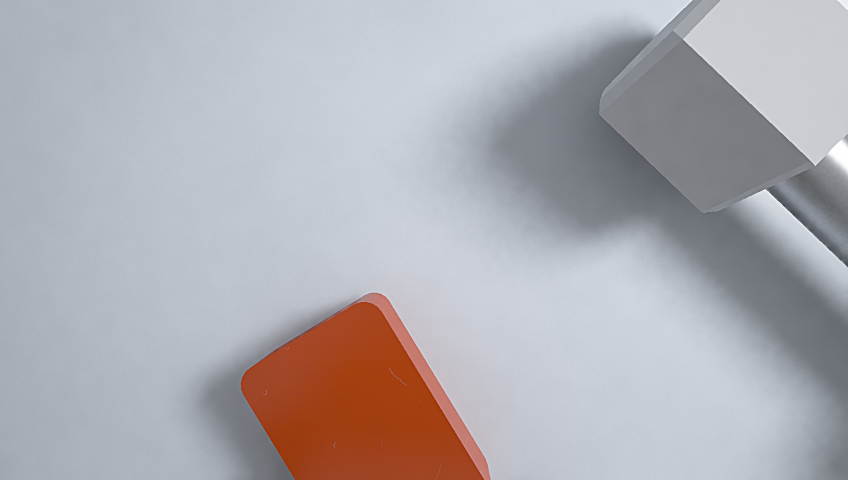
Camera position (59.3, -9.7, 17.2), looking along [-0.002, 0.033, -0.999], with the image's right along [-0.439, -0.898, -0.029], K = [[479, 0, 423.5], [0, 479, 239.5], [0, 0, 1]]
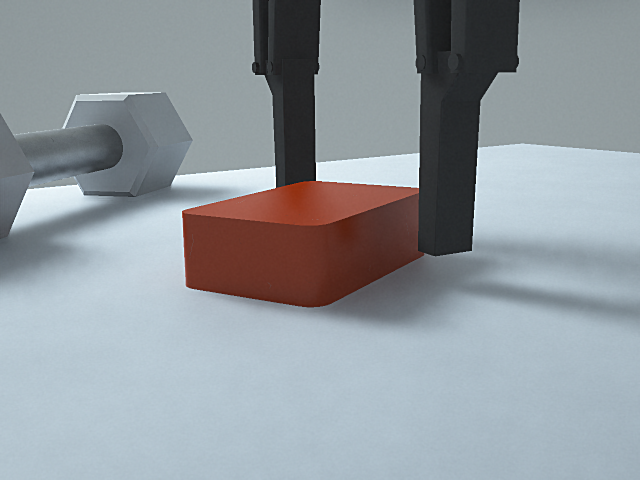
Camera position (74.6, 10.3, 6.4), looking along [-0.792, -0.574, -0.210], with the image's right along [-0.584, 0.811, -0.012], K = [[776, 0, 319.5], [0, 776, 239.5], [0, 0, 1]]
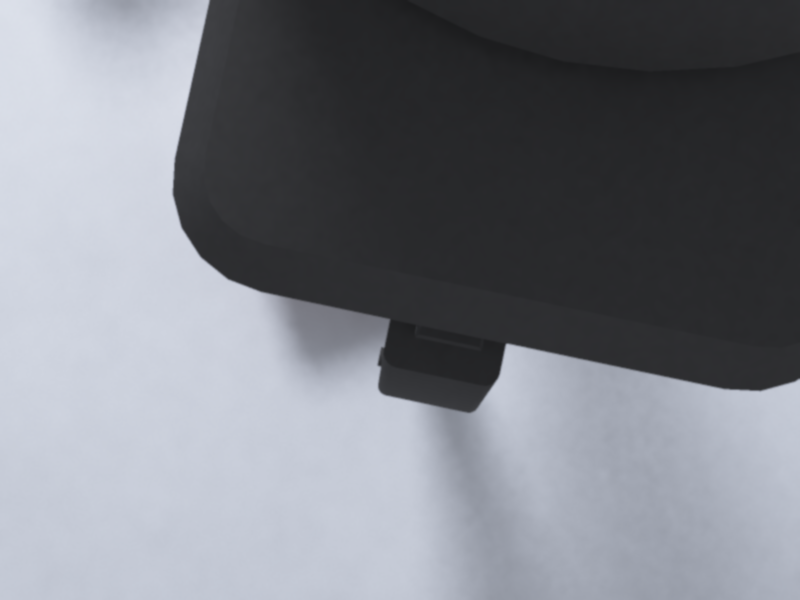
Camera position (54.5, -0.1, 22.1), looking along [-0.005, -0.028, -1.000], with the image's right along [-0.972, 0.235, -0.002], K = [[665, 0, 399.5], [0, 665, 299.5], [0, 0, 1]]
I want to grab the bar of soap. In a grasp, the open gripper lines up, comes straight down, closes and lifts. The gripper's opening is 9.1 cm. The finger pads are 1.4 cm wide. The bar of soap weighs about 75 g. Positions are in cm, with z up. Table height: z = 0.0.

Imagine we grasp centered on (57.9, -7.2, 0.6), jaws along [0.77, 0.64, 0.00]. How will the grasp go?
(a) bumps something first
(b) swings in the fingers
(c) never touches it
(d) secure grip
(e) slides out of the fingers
e
